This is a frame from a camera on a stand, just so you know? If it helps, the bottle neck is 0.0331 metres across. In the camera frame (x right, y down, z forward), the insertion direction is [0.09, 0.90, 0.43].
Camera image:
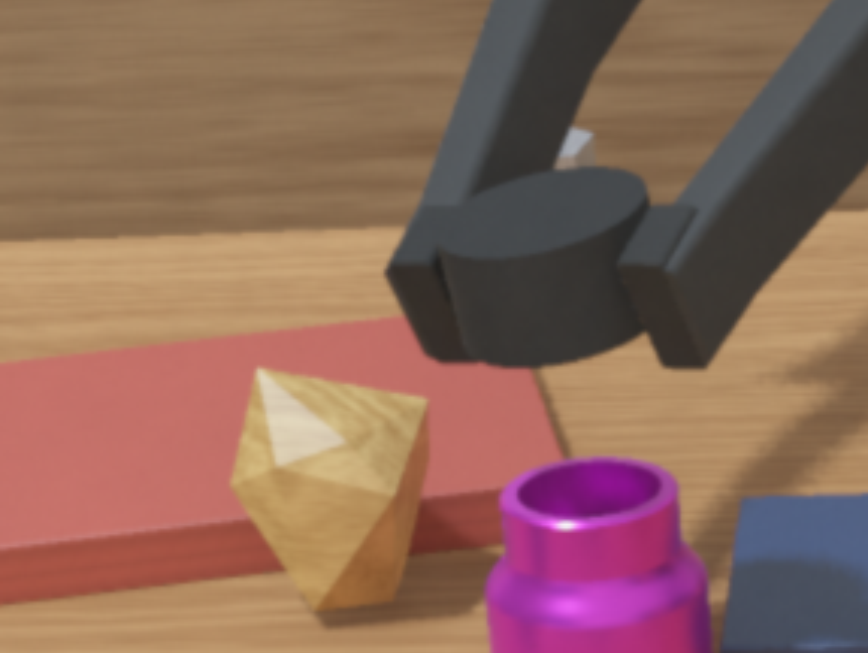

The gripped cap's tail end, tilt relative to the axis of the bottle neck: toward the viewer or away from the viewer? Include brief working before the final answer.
Lower end at (567, 321)
20 mm back along its center line: (542, 219)
If it were straight, that would be at (559, 215)
The difference has a component of 1.9 px toward the viewer
At about 1.76 px/mm, that's 1.9 / 1.76 = 1.1 mm
Its tail end leans asin(1.1 / 20) = 3° that way, so its lower end points away from the viewer
Answer: Toward

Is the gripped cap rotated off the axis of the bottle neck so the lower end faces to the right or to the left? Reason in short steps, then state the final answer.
Lower end at (567, 321)
20 mm back along its center line: (542, 219)
If it were straight, that would be at (559, 215)
The difference has a component of 17.1 px to the left
At about 5.65 px/mm, that's 17.1 / 5.65 = 3.0 mm
Its tail end leans asin(3.0 / 20) = 9° that way, so its lower end points to the right
Answer: Right
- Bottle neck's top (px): (589, 489)
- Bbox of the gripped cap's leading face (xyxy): [464, 274, 672, 370]
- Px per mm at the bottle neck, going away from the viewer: 2.1
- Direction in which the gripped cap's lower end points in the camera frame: [0.24, 0.85, 0.46]
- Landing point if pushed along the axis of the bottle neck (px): (581, 500)
